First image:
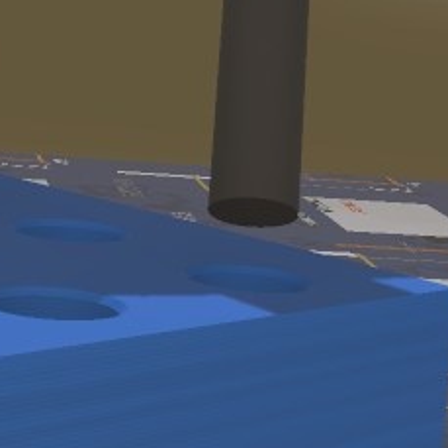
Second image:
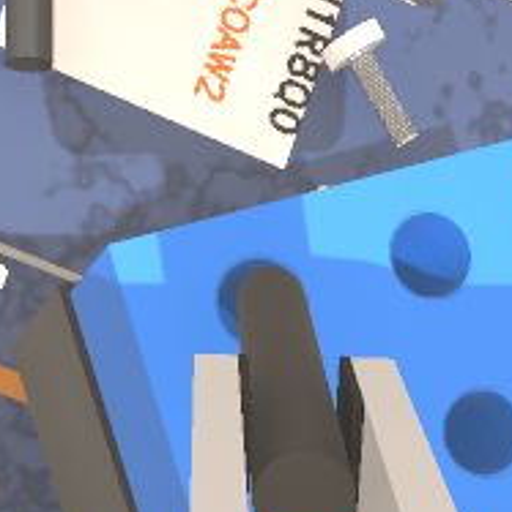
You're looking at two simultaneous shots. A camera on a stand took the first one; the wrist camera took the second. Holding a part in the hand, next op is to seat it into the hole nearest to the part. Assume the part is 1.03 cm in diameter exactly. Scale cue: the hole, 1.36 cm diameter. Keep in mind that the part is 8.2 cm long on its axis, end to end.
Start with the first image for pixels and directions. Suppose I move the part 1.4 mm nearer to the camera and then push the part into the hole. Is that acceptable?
No. Swing the part's back end 28° nearer to the camera, pivoting on its tip. Then make that move, and push it straight in.
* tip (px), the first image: (253, 212)
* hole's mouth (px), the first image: (248, 278)
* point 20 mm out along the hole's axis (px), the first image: (264, 100)
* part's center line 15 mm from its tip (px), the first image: (260, 89)
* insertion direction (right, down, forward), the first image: [-0.09, 1.00, 0.01]
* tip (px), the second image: (271, 301)
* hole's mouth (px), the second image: (262, 301)
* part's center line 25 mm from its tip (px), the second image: (278, 345)
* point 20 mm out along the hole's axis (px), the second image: (301, 275)
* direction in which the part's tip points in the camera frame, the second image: [-0.02, -0.40, 0.91]
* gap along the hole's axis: 7.1 mm
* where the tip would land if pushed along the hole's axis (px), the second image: (258, 309)
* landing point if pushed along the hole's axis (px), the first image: (247, 275)
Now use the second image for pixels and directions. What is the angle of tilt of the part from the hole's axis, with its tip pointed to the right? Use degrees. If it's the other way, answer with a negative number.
13
